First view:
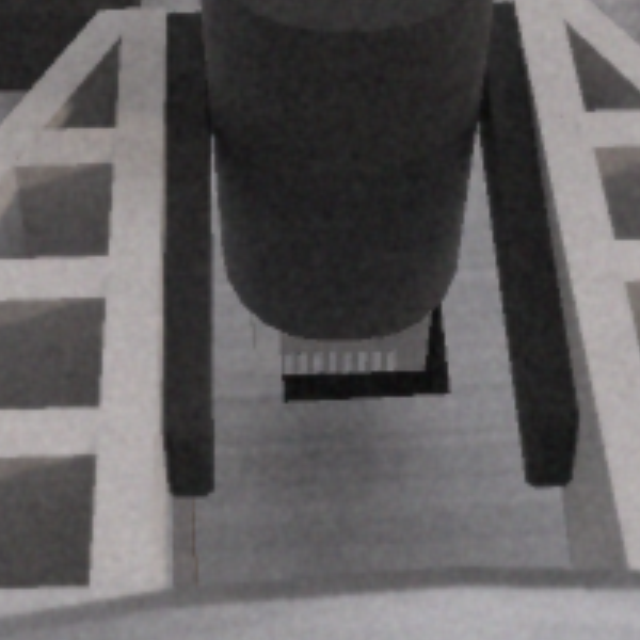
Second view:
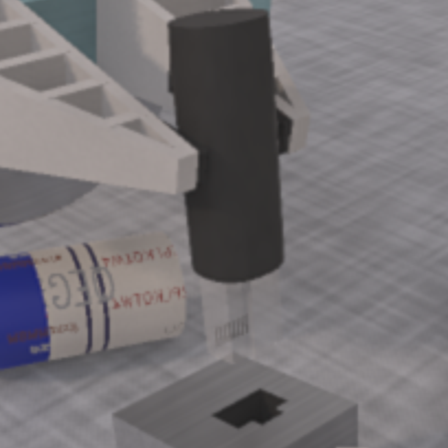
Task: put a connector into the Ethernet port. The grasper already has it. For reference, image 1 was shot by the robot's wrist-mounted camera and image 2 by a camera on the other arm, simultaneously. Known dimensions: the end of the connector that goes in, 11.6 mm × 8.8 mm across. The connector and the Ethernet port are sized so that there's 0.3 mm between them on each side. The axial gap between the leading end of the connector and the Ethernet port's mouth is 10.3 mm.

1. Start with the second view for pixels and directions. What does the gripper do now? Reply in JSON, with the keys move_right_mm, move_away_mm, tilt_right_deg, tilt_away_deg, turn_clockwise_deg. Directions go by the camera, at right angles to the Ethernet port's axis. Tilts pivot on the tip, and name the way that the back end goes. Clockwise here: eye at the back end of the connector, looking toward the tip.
{"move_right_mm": -0.1, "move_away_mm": -3.2, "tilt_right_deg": 0, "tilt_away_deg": 0, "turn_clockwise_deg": -1}
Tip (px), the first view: [337, 329]
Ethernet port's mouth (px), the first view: [363, 351]
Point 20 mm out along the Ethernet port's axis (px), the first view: [369, 238]
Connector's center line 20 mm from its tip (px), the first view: [340, 204]
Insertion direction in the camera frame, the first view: [0.05, 0.54, 0.84]
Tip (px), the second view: [245, 347]
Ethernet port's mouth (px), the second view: [249, 408]
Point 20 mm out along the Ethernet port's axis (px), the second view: [241, 303]
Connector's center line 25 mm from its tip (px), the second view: [233, 207]
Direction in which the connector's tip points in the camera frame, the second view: [0.10, 0.85, 0.51]
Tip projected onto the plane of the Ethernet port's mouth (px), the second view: [249, 399]
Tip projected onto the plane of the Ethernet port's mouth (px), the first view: [335, 382]
